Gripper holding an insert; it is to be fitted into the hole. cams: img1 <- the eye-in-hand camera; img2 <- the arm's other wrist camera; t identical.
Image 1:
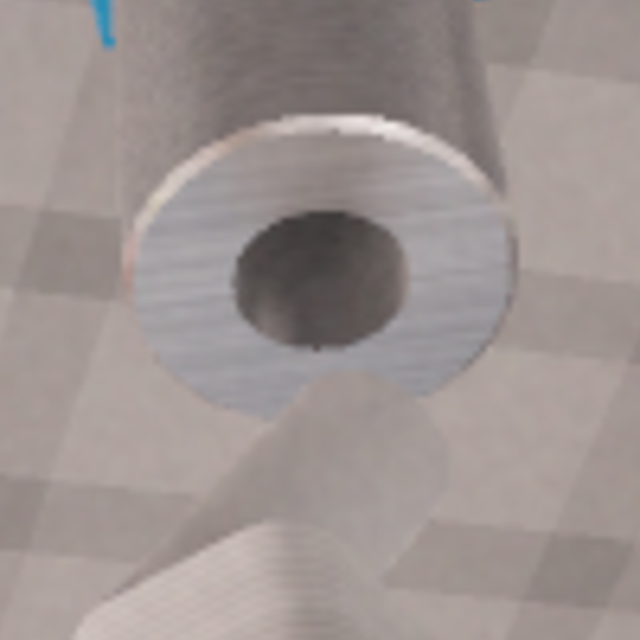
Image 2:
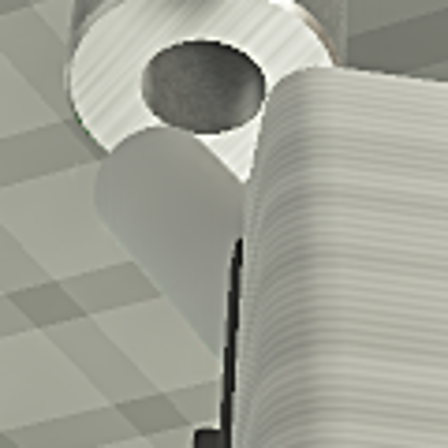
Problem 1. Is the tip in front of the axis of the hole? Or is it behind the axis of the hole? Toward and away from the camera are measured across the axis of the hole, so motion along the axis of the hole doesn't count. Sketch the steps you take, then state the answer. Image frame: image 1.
Image 1: tip at (370, 448), hole at (321, 281)
Image 2: tip at (154, 185), hole at (203, 87)
Let g be the gap along the axis, d the offset away from image 1's camera, and s the offset to the right in image 1
s ≈ 1.1 mm
In image 1 it looks 6.3 mm out along the axis: 0.63 g + 0.78 d - 0.01 s = 6.3
In image 2 it looks 5.2 mm out along the axis: 0.67 g - 0.4 d + 0.62 s = 5.2
Solving: g = 7.8 mm, d = 1.8 mm
Final answer: Behind

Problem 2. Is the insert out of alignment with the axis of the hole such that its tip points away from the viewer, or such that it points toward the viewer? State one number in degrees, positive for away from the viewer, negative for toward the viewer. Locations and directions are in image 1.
+10

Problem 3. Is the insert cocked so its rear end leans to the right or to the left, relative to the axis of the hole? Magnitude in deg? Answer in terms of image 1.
30° left
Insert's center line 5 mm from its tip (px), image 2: (189, 223)
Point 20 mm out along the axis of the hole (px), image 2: (179, 366)
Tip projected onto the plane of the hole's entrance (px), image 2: (164, 84)
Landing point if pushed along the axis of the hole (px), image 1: (354, 314)
